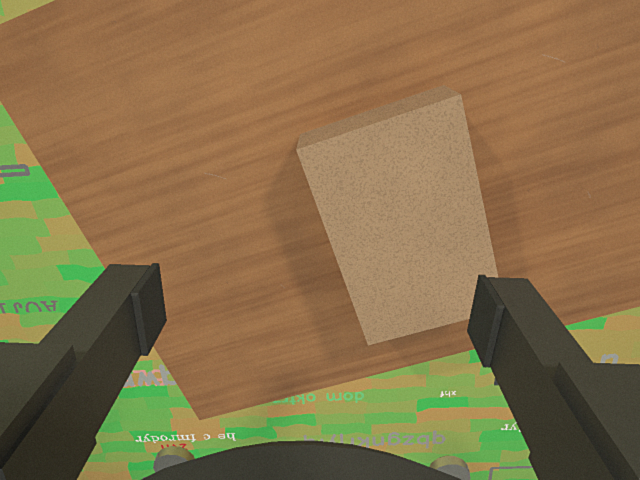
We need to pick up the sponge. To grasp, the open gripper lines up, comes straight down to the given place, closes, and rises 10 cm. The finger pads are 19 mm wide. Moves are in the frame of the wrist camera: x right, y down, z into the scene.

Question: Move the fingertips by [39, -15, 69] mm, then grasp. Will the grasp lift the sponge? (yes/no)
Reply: no

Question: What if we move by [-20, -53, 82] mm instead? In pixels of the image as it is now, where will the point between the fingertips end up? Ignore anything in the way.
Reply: [275, 160]

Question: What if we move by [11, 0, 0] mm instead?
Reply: [355, 297]

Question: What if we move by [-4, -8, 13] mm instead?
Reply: [304, 267]

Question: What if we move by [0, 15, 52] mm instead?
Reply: [318, 318]
